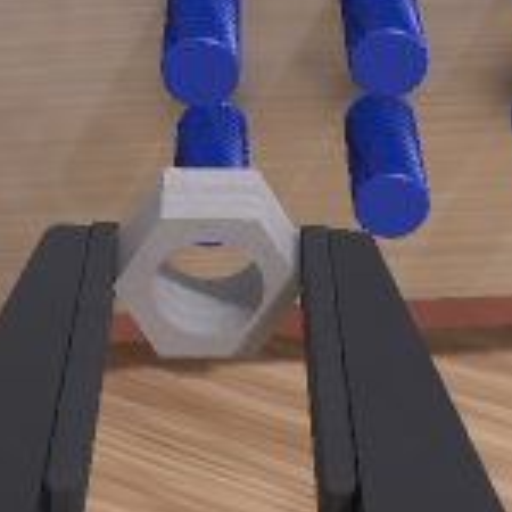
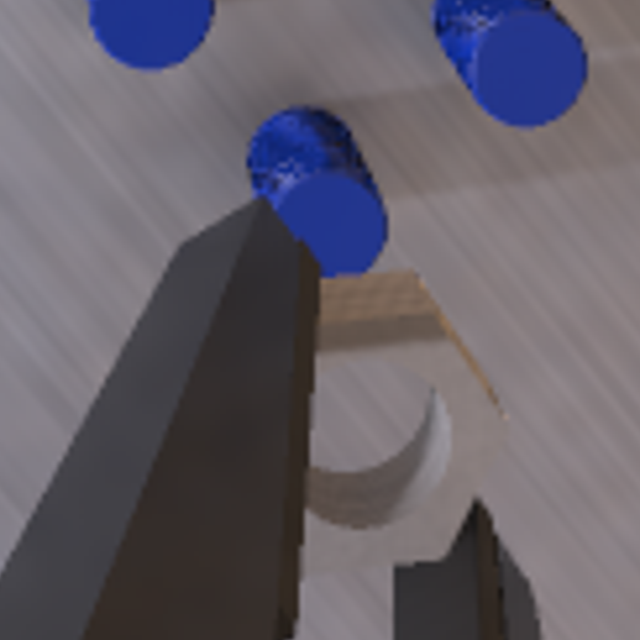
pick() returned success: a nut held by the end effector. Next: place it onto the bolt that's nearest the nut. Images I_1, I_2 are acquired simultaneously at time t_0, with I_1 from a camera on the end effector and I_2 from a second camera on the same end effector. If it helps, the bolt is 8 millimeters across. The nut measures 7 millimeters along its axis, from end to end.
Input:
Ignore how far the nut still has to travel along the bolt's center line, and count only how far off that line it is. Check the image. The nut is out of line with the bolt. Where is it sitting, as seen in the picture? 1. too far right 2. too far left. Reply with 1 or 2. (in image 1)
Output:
1
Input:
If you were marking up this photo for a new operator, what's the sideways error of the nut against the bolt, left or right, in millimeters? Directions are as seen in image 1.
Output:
Right, 1.3 mm
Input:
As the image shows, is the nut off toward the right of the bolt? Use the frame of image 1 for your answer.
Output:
Yes
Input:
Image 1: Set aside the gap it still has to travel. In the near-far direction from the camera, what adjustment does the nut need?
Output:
Move it farther from the camera.
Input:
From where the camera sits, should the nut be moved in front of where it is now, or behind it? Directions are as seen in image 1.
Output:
behind
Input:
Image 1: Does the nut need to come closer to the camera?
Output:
No.
